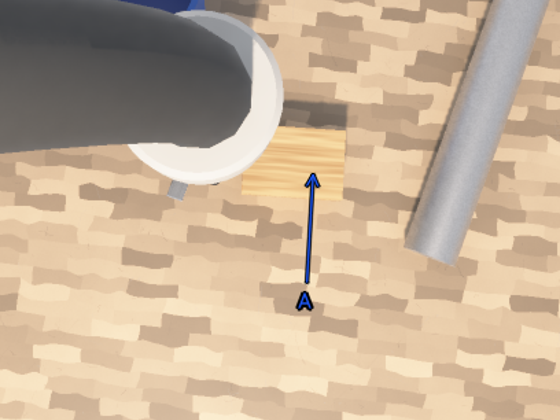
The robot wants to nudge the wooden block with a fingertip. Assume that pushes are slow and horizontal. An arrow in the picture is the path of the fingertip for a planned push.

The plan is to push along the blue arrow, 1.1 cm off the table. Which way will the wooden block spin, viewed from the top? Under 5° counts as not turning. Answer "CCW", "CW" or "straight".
CCW
